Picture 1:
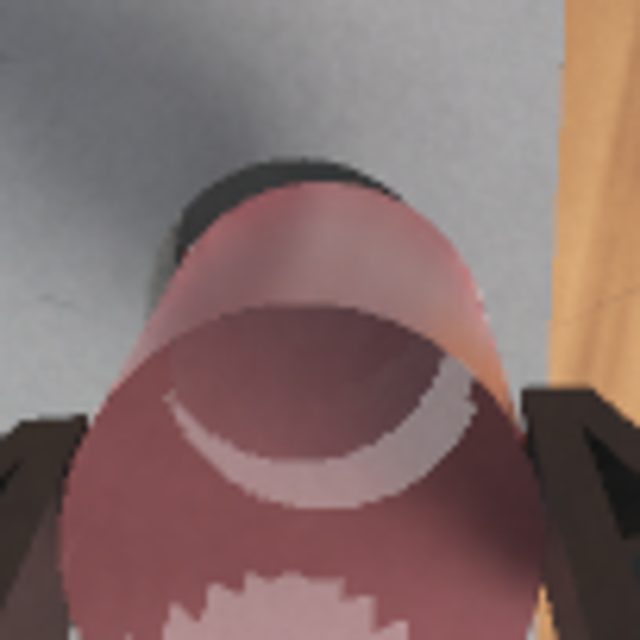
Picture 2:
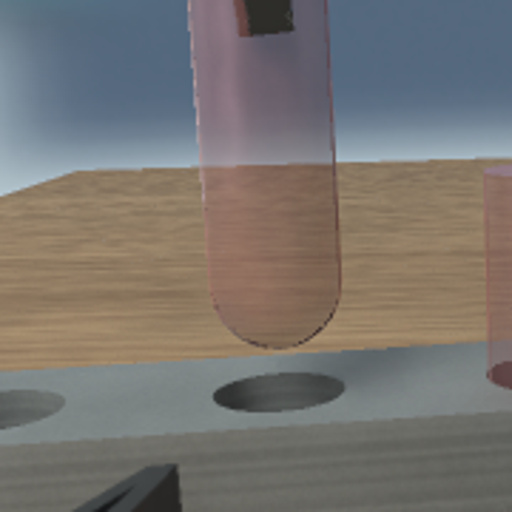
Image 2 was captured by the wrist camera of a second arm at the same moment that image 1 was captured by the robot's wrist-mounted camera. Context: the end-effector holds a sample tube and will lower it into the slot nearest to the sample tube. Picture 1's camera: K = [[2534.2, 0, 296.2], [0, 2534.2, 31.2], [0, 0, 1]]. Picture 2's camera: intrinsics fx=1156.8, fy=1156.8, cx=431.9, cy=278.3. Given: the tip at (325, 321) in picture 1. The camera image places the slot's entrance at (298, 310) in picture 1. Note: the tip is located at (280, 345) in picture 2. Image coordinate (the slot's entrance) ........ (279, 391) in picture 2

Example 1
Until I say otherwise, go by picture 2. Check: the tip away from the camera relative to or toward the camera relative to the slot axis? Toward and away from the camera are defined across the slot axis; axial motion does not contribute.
Toward
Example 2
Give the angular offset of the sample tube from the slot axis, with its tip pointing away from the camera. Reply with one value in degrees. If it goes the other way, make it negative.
0
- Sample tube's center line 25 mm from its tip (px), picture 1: (318, 387)
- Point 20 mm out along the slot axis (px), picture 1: (289, 358)
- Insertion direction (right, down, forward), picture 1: [0.03, -0.04, 1.00]
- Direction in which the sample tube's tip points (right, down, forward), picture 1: [0.03, -0.04, 1.00]
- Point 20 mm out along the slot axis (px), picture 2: (271, 271)
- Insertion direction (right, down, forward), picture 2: [0.03, 0.98, 0.20]
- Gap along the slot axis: 8 mm
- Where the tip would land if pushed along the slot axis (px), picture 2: (283, 394)
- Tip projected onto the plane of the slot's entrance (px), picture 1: (327, 303)
